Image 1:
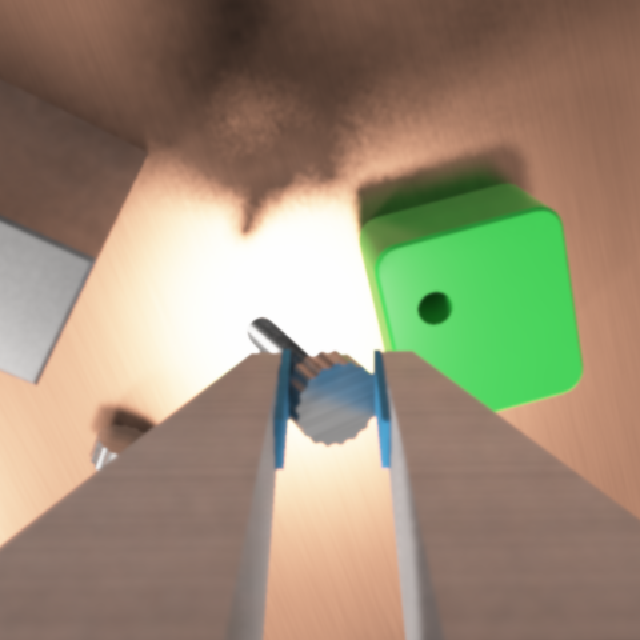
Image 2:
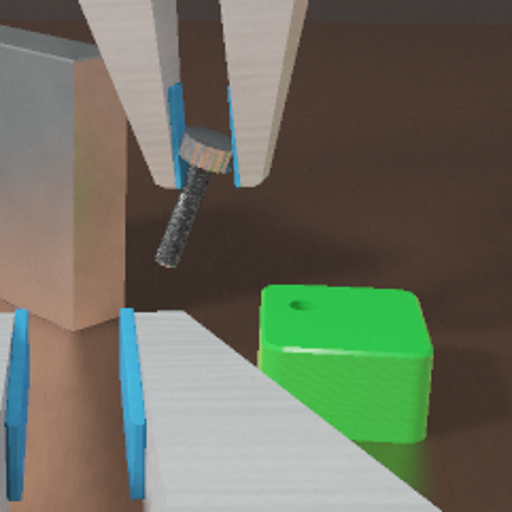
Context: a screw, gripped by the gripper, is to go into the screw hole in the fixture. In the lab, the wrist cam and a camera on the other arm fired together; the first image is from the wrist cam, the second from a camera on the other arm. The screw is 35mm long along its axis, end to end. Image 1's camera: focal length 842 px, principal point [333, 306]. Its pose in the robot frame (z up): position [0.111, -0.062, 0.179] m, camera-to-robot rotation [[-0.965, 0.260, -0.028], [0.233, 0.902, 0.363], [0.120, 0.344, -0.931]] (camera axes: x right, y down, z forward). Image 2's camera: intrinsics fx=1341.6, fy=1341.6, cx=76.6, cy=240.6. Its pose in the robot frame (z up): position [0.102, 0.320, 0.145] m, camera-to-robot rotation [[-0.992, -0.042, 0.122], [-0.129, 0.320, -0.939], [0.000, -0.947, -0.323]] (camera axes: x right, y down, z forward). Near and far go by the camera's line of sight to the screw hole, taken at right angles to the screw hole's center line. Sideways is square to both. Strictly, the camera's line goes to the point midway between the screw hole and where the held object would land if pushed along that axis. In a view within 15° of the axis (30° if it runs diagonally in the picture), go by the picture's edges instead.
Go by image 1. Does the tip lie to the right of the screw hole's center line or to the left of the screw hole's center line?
Left
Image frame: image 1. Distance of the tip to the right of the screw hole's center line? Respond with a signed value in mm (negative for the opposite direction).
-33.7
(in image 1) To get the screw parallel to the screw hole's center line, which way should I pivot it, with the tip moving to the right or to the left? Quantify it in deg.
17° right
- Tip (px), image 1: [260, 330]
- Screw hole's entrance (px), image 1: [435, 308]
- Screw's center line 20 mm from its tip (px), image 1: [301, 369]
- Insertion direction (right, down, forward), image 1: [-0.12, -0.34, 0.93]
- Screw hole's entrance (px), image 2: [303, 305]
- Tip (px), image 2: [166, 262]
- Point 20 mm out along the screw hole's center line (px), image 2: [308, 229]
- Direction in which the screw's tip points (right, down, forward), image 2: [-0.29, 0.87, 0.41]
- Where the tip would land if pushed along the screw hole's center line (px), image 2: [165, 287]
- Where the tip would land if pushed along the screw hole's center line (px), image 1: [258, 317]
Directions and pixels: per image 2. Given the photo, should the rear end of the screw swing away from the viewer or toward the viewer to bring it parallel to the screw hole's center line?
Away
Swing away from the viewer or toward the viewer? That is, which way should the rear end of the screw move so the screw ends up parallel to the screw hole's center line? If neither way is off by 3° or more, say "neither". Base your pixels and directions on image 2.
Away
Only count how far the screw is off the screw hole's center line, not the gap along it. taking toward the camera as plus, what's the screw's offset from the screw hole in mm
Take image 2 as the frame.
-8.3 mm
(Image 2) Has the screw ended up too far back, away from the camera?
Yes
